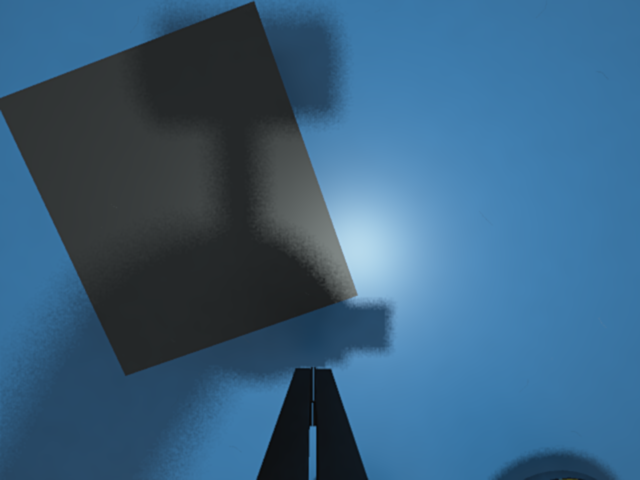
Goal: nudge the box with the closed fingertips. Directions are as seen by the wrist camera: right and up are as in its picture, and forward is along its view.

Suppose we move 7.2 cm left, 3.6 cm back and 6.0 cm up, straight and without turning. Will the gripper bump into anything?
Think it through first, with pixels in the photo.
Path of the gripper's tip: (313, 378) to (104, 242)
Height above the table: 1.6 cm to 4.1 cm
After 3.3 cm, a finger hits the box at (226, 339).
Answer: Yes.
